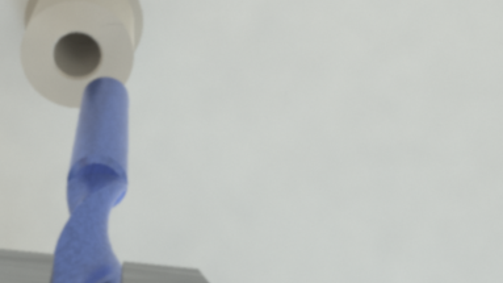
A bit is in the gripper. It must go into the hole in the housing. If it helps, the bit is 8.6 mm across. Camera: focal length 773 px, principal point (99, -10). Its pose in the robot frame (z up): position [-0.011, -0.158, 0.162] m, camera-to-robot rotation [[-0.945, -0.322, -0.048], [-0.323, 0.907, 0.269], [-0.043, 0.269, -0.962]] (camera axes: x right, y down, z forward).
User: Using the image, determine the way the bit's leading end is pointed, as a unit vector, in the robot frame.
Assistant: [-0.02, 0.05, -1.00]

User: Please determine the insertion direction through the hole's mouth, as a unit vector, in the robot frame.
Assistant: [0.00, 0.00, -1.00]

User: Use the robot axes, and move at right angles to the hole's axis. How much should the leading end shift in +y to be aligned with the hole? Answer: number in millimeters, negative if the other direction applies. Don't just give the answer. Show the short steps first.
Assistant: Move right ≈ -6.5 mm, along [-0.98, -0.19, 0.00]
Move away from the camera ≈ -4.1 mm, along [-0.19, 0.98, 0.00]
y: -6.5 × -0.19 + -4.1 × 0.98 = -2.8 mm
So: -2.8

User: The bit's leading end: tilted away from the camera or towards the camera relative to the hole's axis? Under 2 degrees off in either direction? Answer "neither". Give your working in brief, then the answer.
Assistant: Leading end at (105, 97)
50 mm back along its center line: (91, 244)
If it were straight, that would be at (90, 263)
The difference has a component of 18.8 px towards the camera
At about 7.21 px/mm, that's 18.8 / 7.21 = 2.6 mm
Its tail end leans asin(2.6 / 50) = 3° that way, so its leading end points away from the camera
So: away

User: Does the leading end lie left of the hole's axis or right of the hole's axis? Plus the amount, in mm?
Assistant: right, 6.5 mm

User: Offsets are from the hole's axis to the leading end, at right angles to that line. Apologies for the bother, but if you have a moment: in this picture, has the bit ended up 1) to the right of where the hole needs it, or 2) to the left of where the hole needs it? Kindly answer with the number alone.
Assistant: 1

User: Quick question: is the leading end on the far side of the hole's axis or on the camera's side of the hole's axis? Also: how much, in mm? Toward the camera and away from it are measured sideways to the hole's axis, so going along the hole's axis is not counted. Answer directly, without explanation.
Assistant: far side, 4.1 mm

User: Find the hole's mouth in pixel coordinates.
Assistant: (76, 55)

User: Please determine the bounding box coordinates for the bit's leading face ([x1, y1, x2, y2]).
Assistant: [87, 79, 124, 115]

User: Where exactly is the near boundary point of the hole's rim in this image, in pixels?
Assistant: (80, 32)

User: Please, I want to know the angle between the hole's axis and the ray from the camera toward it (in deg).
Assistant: 21 degrees

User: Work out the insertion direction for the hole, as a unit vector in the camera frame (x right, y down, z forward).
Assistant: [0.04, -0.27, 0.96]

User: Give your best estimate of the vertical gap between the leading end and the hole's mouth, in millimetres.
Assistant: 8.5 mm

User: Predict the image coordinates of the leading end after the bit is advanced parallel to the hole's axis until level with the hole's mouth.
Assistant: (107, 79)

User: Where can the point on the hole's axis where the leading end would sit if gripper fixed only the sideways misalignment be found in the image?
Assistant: (73, 71)
